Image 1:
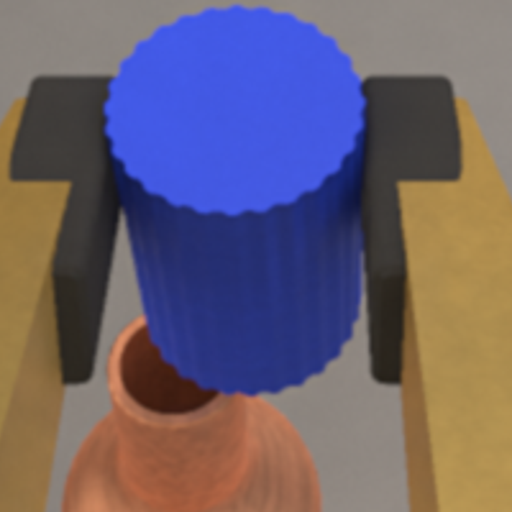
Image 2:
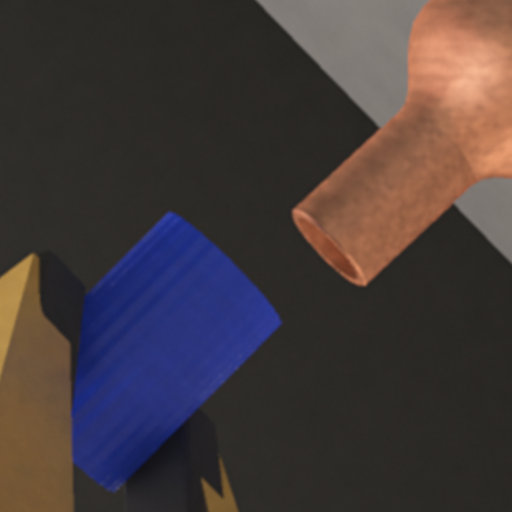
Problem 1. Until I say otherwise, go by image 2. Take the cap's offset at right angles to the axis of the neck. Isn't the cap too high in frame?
Yes
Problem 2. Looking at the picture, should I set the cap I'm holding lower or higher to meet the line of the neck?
lower
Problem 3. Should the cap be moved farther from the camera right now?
Yes
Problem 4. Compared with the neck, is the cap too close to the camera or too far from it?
Too close
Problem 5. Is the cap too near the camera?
Yes
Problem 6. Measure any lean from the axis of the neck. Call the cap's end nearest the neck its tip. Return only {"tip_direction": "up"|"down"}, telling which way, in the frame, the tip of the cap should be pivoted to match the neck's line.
{"tip_direction": "down"}
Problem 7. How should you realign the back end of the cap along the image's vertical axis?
Tilt it up
